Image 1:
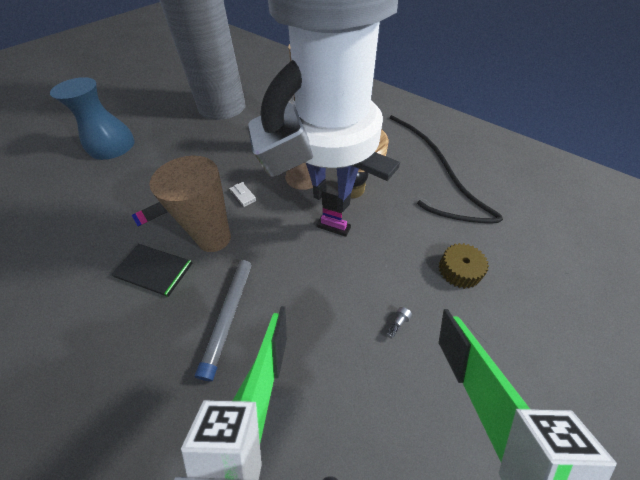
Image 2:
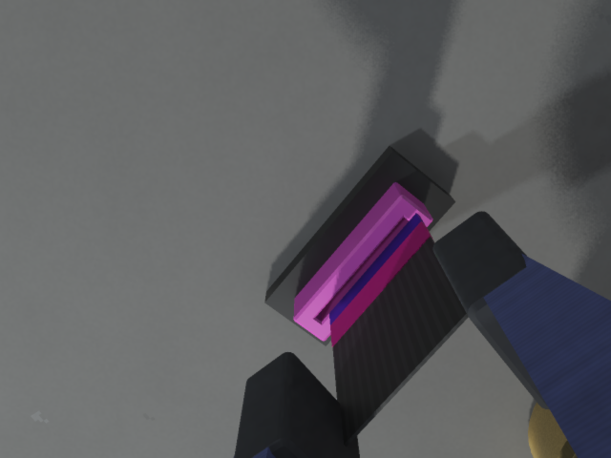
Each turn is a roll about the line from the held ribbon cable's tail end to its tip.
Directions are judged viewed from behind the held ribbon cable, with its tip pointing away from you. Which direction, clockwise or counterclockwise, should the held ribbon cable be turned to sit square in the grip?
Clockwise
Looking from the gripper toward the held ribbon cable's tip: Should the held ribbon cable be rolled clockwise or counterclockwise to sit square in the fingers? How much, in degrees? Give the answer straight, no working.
Clockwise, 13°
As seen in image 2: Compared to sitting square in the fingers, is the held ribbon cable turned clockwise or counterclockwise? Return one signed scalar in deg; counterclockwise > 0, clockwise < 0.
13
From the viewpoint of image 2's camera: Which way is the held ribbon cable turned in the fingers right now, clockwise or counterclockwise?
Counterclockwise
